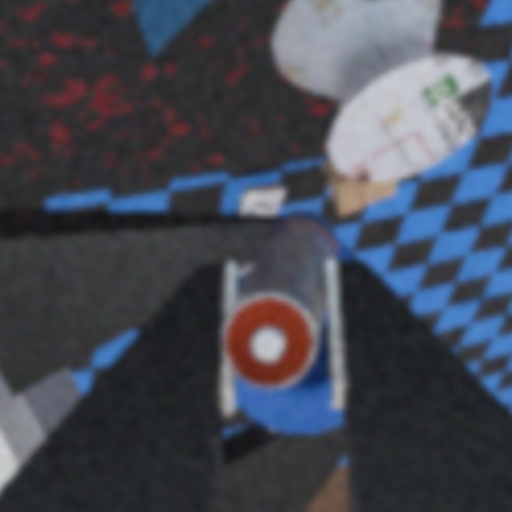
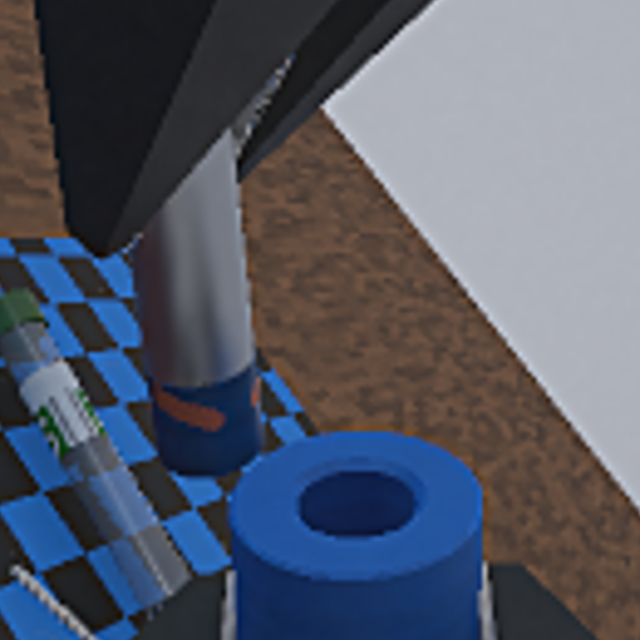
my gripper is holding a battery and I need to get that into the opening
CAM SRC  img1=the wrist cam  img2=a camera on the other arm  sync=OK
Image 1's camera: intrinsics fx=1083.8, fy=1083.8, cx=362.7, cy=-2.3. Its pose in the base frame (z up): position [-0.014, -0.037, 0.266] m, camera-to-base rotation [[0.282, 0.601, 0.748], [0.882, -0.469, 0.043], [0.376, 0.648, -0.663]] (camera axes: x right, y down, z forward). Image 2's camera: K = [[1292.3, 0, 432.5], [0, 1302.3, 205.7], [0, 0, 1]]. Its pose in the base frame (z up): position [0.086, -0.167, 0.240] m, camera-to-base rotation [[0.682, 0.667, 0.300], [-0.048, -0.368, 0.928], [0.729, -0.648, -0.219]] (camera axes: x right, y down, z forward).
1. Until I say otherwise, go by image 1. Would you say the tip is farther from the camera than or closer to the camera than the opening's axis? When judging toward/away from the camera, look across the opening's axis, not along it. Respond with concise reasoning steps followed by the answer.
Image 1: tip at (302, 244), opening at (302, 354)
Image 2: tip at (211, 449), opening at (357, 495)
Let g be the gap along the axis, d the offset away from image 1's camera, and s the offset to the right in image 1
s ≈ 0.0 mm
In image 1 it looks -15.5 mm out along the axis: 0.32 g + 0.95 d = -15.5
In image 2 it looks 4.9 mm out along the axis: 0.83 g - 0.27 d + 0.49 s = 4.9
Solving: g = 0.5 mm, d = -16.5 mm
Answer: closer
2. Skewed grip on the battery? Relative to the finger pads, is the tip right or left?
right
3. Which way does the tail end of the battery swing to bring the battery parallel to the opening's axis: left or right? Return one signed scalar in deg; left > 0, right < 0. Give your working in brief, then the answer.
Tip at (302, 244)
30 mm back along its center line: (282, 303)
If it were straight, that would be at (302, 304)
The difference has a component of 20.5 px left
At about 8.34 px/mm, that's 20.5 / 8.34 = 2.5 mm
Its tail end leans asin(2.5 / 30) = 5° that way, so its tip points right
Answer: -5
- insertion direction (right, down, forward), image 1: [-0.06, -0.01, 1.00]
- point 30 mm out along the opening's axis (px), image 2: (352, 199)
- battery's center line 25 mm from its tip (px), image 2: (183, 223)
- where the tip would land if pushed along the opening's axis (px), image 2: (211, 453)
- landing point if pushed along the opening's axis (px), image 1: (302, 243)
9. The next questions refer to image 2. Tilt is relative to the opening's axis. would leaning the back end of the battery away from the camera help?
yes
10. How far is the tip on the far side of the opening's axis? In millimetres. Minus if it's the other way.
+8.9
